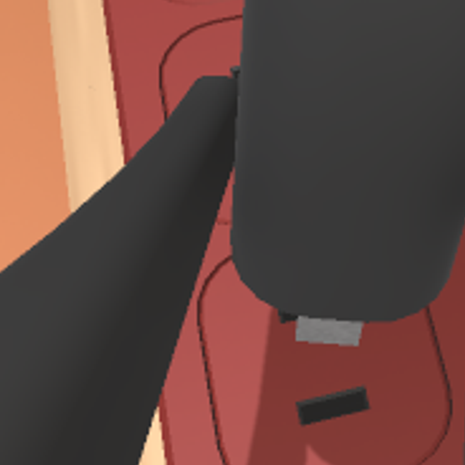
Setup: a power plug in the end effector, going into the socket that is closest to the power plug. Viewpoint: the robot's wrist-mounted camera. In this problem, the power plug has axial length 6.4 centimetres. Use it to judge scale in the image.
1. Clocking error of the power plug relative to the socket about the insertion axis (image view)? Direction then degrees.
CW 15 deg

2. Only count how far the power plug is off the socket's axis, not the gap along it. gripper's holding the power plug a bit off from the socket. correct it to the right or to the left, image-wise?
to the left

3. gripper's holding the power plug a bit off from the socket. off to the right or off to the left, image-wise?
to the right

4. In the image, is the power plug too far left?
No

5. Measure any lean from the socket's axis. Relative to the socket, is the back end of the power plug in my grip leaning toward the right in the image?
Yes

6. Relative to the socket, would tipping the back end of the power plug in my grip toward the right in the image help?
No
